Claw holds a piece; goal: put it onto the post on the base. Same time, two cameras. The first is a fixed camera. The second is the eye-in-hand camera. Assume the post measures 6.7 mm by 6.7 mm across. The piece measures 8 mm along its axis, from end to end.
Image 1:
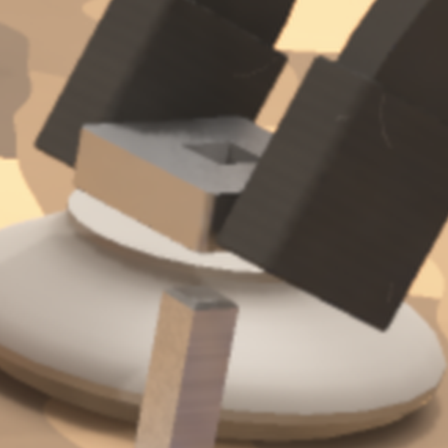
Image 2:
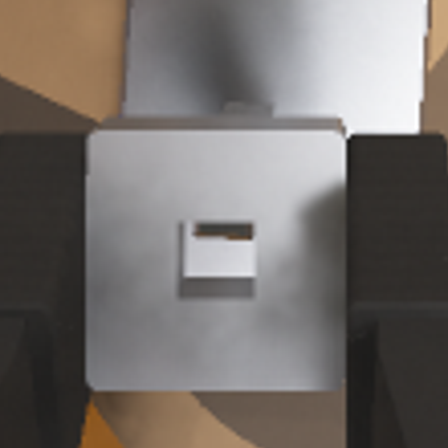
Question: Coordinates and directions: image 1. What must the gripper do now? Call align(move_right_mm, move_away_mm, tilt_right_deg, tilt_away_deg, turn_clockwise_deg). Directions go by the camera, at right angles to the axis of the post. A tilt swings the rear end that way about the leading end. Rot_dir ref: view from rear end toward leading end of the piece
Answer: align(0.2, -0.6, 0, 0, 4)
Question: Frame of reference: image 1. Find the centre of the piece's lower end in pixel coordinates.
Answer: (214, 213)
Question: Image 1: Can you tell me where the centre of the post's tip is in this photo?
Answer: (201, 293)
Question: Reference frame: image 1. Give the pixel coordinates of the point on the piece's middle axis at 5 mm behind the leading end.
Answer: (221, 173)
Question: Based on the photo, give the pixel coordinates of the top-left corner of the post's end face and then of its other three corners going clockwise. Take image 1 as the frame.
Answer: (171, 287), (207, 285), (231, 300), (196, 302)
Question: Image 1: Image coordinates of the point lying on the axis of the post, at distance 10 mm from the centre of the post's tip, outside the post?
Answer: (216, 215)
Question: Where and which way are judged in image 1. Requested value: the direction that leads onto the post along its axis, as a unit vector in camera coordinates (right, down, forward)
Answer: [-0.12, 0.94, 0.32]
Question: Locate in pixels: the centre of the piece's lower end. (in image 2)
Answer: (222, 238)
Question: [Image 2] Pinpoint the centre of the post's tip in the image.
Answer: (224, 210)
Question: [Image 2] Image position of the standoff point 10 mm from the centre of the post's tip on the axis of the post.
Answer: (216, 236)
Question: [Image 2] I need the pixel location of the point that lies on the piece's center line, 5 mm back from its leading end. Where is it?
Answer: (218, 253)
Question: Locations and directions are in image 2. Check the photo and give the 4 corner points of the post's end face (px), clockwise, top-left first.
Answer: (201, 184), (249, 187), (246, 235), (198, 232)
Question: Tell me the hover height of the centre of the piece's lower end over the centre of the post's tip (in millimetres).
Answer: 10.1 mm
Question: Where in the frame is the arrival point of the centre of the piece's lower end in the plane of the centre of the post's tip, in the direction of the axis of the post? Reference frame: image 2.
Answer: (229, 212)
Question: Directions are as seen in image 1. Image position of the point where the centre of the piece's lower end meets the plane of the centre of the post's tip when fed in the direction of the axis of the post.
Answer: (200, 292)
